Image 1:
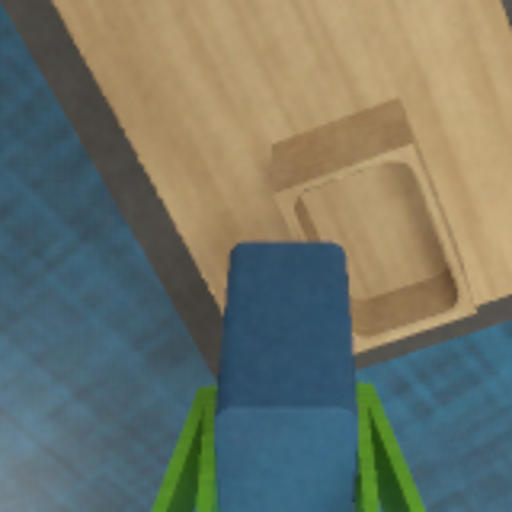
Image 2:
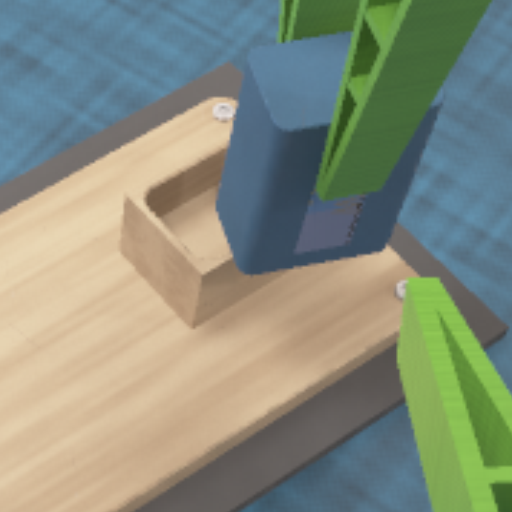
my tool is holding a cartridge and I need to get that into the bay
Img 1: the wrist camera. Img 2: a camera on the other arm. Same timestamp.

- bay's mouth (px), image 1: x=379, y=255
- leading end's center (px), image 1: x=288, y=317
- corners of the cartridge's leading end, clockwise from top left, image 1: x=228, y=240, x=346, y=240, x=342, y=387, x=234, y=387
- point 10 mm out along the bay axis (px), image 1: x=384, y=288
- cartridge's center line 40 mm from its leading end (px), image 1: x=286, y=487
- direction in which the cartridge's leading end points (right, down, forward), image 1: [0.08, -0.63, 0.77]
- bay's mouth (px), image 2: x=232, y=193
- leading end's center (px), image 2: x=300, y=225
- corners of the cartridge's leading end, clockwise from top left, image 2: x=211, y=199, x=357, y=173, x=391, y=251, x=240, y=278
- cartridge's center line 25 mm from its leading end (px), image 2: x=326, y=138
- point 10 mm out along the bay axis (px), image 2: x=239, y=160
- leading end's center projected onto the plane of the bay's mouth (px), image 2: x=293, y=248
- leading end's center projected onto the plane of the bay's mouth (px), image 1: x=287, y=293

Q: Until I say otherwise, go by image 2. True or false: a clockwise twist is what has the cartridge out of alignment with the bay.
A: True

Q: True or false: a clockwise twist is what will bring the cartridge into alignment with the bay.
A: False

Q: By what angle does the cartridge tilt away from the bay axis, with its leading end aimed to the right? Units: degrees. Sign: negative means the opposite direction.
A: -1

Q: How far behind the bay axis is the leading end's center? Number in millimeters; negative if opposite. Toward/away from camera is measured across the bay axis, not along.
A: -9.7

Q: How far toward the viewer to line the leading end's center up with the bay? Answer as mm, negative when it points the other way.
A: -9.7
